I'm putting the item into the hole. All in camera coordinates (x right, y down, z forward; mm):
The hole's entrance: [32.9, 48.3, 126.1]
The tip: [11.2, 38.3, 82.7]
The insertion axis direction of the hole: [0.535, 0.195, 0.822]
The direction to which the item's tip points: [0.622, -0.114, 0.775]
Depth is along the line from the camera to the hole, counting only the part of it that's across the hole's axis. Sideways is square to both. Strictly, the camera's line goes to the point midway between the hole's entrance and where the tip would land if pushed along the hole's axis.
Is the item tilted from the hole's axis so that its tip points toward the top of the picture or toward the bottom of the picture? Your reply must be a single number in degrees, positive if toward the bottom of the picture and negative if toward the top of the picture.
-12

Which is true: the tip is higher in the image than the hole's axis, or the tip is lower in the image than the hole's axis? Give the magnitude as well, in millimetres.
lower, 3 mm

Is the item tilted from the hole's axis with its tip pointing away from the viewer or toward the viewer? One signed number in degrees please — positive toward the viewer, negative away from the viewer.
+14

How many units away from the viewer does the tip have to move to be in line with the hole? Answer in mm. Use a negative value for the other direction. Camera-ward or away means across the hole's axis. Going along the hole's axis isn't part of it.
+5
